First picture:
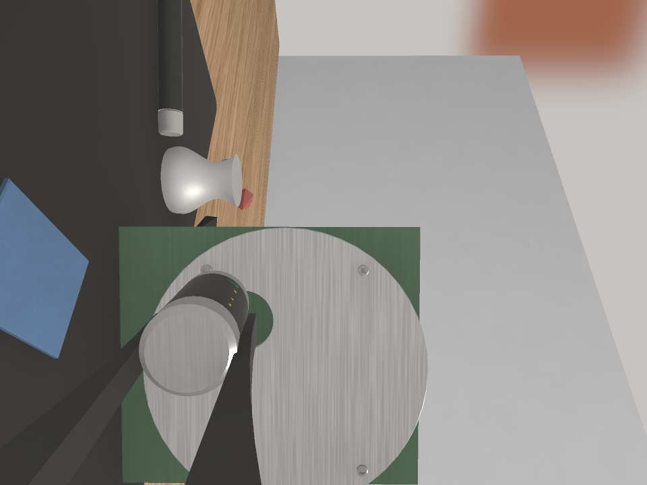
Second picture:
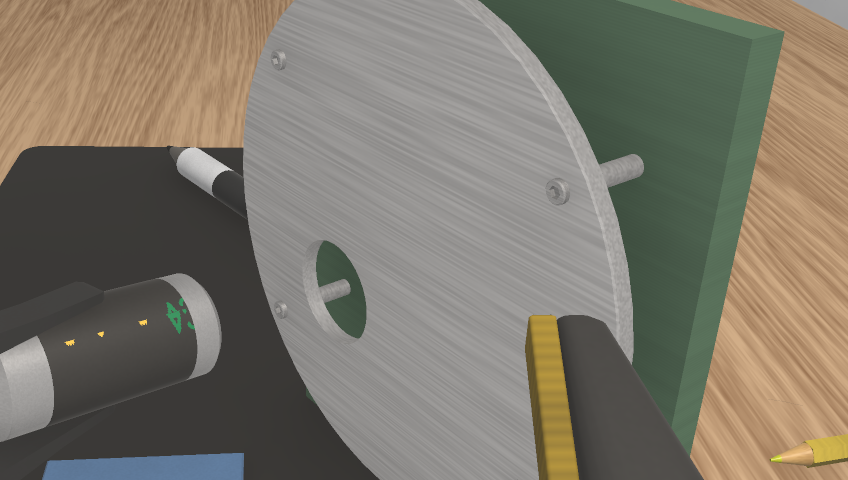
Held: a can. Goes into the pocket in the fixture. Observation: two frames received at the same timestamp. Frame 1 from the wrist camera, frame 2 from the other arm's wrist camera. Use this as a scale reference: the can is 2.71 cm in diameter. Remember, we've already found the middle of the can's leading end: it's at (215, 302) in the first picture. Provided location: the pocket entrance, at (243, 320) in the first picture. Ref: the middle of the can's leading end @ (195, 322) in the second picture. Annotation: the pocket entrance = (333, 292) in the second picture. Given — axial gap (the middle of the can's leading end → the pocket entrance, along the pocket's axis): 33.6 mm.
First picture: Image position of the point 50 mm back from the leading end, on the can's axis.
(192, 344)

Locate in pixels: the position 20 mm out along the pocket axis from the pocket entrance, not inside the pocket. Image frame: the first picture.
(234, 330)

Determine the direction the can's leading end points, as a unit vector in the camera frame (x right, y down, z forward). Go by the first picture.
[-0.10, -0.12, 0.99]

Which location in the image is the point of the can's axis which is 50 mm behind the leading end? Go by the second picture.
(7, 376)

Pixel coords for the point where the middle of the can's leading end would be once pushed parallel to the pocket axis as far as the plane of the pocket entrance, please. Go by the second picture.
(302, 285)

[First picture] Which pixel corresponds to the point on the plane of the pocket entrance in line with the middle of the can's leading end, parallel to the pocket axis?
(233, 290)

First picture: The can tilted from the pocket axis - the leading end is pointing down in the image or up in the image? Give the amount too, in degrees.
Up, 5°

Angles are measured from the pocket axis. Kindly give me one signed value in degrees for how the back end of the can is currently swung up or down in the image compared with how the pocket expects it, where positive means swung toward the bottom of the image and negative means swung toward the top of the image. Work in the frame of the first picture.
+5°

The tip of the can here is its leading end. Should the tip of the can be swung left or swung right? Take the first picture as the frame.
It should be swung right.

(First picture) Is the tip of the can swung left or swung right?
It's swung left.

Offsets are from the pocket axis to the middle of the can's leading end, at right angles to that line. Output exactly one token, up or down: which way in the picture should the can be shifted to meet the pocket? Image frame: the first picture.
down

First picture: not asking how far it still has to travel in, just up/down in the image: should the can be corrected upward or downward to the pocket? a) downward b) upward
a
